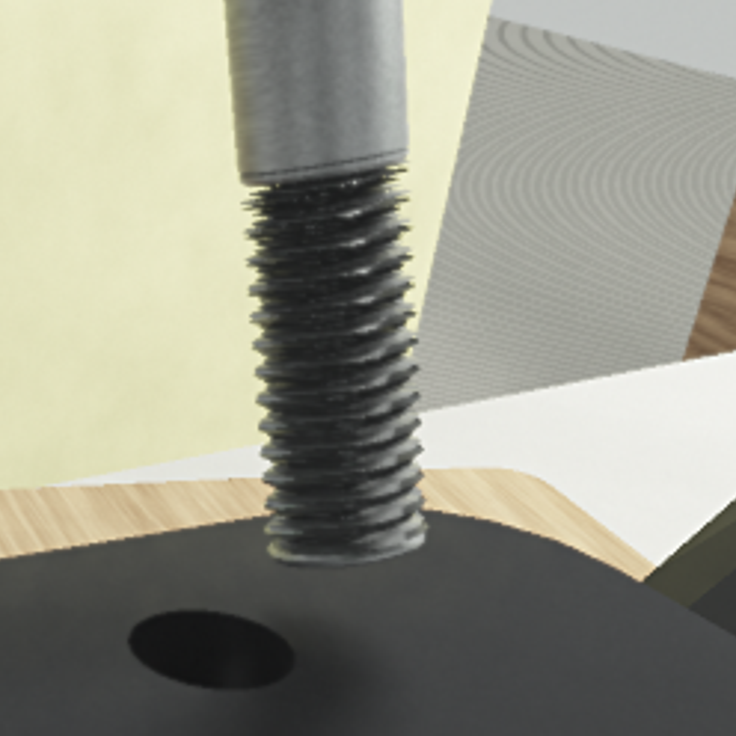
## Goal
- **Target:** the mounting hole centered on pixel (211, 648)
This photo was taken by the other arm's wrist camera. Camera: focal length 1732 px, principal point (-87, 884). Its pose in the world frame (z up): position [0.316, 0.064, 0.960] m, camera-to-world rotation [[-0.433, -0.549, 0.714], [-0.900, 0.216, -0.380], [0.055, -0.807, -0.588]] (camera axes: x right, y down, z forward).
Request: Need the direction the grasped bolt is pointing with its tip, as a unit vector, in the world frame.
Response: [-0.28, -0.10, -0.95]
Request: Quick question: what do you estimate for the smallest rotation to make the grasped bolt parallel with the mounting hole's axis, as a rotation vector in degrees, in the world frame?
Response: [6, -16, 0]
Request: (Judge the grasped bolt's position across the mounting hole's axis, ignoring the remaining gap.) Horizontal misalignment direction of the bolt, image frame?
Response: right
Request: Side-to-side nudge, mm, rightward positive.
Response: -8.3 mm
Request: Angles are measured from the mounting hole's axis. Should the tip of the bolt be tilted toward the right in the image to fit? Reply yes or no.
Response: no
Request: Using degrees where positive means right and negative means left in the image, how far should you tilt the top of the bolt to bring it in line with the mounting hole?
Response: 15°
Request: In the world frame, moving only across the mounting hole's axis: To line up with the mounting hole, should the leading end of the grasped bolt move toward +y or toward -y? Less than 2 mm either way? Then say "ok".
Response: +y
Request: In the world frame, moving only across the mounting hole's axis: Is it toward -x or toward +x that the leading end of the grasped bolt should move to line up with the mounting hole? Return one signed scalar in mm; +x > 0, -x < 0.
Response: -2.3
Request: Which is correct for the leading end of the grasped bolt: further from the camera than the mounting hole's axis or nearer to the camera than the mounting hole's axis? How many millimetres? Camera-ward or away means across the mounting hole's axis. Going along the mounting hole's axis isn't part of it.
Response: 10.1 mm further
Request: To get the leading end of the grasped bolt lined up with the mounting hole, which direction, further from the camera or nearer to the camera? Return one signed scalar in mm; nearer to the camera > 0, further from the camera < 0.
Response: 10.1
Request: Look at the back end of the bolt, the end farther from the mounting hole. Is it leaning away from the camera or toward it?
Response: Away
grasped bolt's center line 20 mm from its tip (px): (329, 271)
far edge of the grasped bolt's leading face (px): (351, 529)
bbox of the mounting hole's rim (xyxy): [128, 609, 295, 690]
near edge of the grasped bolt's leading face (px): (341, 569)
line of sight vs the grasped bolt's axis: 76°
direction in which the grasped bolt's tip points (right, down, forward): [0.16, 0.90, 0.40]
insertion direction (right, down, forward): [-0.05, 0.81, 0.59]
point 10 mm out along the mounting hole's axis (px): (233, 521)
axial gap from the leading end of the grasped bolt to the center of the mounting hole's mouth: 5.0 mm
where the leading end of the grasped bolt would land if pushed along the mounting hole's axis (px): (333, 607)
